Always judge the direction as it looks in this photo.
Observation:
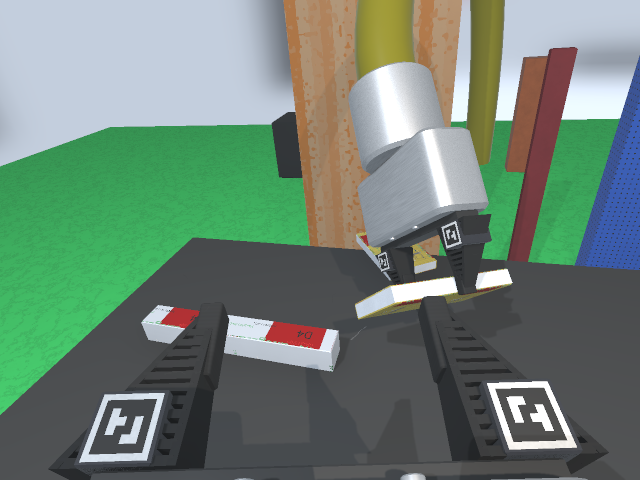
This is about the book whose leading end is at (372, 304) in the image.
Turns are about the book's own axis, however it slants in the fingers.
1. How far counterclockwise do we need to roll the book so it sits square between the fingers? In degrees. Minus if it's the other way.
-7
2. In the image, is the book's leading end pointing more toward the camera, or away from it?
toward
